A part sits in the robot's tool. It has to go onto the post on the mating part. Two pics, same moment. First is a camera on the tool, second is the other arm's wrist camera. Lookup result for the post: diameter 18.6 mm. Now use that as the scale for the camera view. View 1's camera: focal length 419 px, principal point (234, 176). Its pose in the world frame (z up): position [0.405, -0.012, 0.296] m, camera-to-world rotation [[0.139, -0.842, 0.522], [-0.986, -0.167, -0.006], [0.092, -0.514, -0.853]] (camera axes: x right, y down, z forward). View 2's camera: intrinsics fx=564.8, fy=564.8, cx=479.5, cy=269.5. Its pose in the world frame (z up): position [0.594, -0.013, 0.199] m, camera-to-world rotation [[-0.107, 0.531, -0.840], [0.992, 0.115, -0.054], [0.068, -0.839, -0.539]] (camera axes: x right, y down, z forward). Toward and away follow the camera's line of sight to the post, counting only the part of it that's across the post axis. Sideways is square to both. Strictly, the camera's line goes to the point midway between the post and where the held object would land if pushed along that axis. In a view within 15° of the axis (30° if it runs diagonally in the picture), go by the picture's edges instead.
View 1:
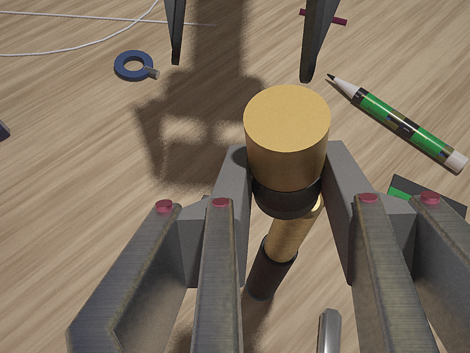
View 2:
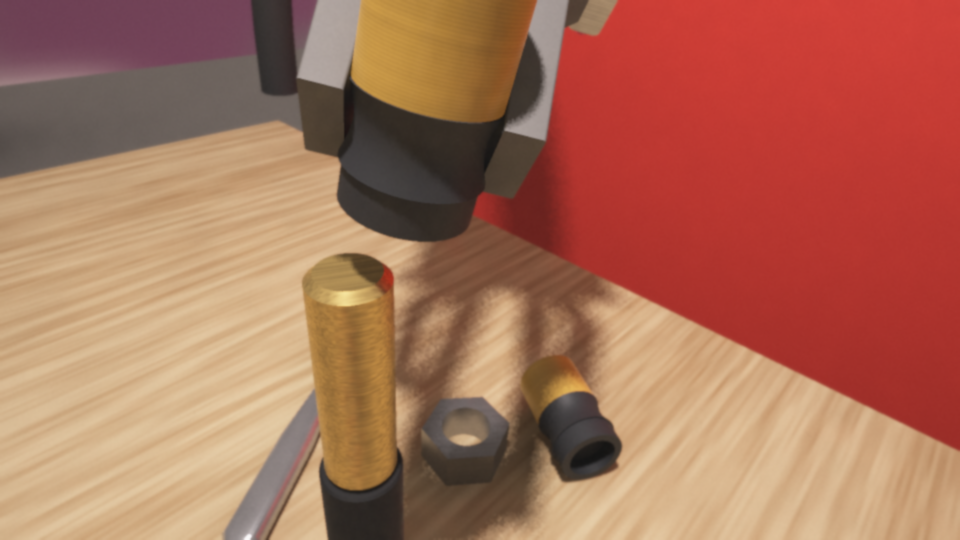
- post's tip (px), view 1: (304, 198)
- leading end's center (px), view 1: (285, 191)
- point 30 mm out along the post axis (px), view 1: (322, 161)
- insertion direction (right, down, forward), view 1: [-0.09, 0.51, 0.85]
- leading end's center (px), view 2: (405, 205)
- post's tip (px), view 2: (348, 271)
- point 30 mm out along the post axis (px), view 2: (338, 128)
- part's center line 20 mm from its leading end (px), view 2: (425, 109)
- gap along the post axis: 13 mm
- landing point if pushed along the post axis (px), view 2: (405, 262)
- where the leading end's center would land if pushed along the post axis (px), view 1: (279, 205)

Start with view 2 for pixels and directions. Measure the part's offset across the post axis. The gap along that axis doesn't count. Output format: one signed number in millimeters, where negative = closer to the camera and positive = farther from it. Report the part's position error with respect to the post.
3

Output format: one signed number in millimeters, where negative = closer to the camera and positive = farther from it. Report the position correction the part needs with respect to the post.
-3

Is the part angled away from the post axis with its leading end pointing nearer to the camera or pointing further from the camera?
further

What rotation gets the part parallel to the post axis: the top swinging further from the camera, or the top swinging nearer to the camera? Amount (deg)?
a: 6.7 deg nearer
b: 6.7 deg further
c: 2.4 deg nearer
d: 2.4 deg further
d

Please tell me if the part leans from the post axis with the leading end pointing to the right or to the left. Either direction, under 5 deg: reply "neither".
left

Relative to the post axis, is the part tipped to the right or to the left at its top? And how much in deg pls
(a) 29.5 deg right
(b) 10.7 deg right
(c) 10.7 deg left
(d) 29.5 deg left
b
